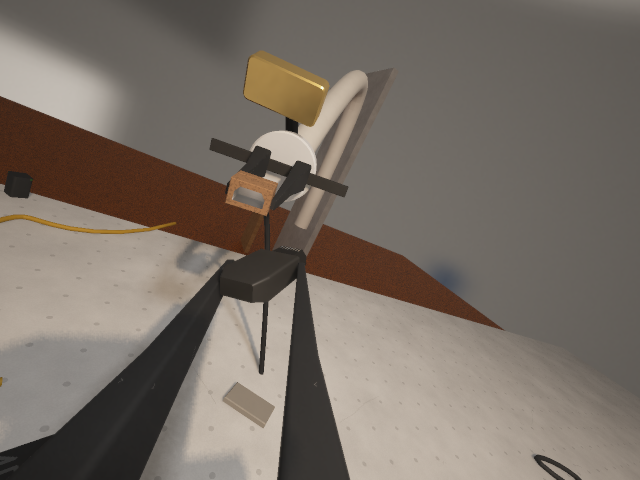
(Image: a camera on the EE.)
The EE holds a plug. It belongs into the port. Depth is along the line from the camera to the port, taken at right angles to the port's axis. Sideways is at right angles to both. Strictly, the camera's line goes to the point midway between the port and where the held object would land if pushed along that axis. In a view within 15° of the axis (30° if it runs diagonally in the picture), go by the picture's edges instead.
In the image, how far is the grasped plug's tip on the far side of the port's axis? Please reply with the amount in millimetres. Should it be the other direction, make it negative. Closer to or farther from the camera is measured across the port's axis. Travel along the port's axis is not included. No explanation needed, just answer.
13.5

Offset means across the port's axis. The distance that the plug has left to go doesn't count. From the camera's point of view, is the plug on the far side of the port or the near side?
The far side

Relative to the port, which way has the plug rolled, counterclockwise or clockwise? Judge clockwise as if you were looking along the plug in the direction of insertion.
counterclockwise

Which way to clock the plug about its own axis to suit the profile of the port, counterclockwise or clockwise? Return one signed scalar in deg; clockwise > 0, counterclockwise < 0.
15.9

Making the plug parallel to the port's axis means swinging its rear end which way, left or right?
right

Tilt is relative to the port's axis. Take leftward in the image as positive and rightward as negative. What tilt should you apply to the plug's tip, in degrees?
23.2°

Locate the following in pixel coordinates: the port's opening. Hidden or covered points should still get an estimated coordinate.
(249, 197)

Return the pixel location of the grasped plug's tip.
(291, 254)

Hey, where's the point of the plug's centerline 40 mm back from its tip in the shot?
(246, 283)

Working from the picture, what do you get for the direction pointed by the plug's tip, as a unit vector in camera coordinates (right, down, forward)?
[0.35, -0.22, 0.91]

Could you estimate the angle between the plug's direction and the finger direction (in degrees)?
23.2 degrees

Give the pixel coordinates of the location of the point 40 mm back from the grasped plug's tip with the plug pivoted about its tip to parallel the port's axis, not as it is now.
(285, 299)

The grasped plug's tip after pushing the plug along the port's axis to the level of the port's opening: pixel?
(294, 240)
